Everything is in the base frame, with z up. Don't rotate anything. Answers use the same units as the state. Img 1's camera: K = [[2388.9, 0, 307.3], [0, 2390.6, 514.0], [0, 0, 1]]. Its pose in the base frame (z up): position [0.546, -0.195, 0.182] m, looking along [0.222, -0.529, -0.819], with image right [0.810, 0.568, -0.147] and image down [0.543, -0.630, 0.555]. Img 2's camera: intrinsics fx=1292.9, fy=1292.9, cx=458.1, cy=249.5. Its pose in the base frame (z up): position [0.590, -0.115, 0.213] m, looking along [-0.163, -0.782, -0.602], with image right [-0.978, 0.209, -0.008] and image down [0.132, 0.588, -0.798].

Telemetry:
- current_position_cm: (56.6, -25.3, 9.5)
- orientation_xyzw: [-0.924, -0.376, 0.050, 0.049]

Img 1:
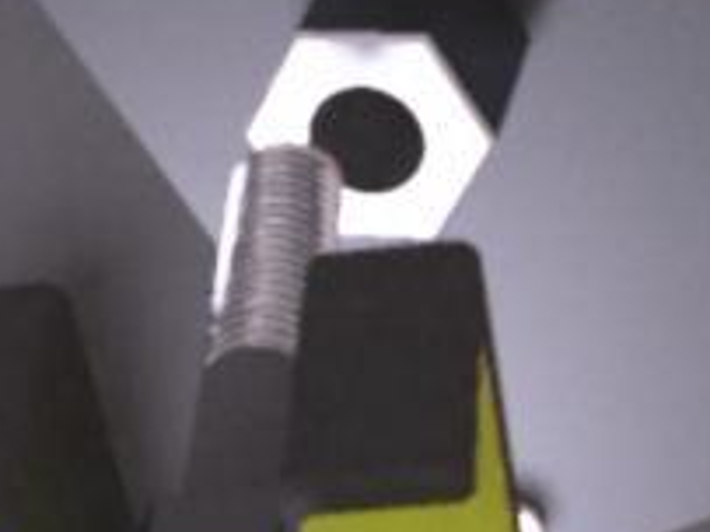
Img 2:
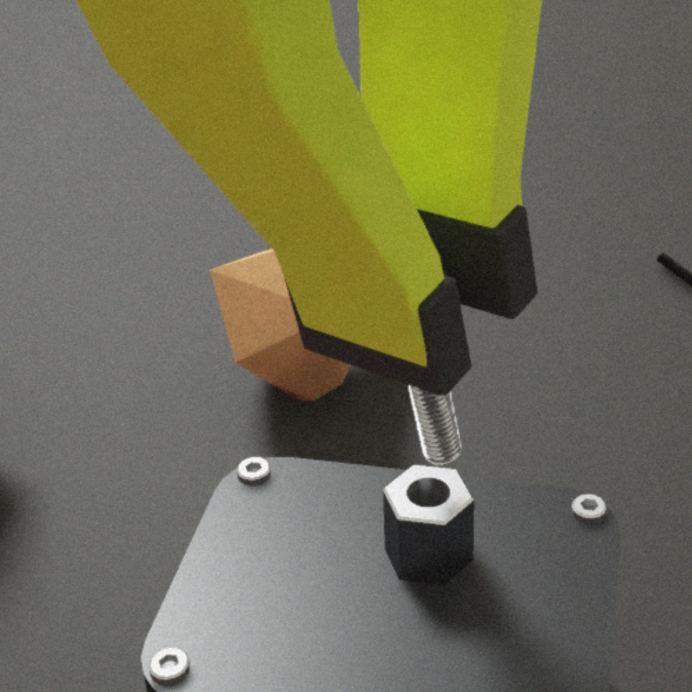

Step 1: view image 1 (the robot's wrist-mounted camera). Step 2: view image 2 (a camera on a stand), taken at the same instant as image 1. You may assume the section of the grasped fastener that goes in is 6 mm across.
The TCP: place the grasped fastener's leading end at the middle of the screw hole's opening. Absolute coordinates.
(56.9, -25.1, 8.9)
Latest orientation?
[-0.924, -0.376, 0.050, 0.049]
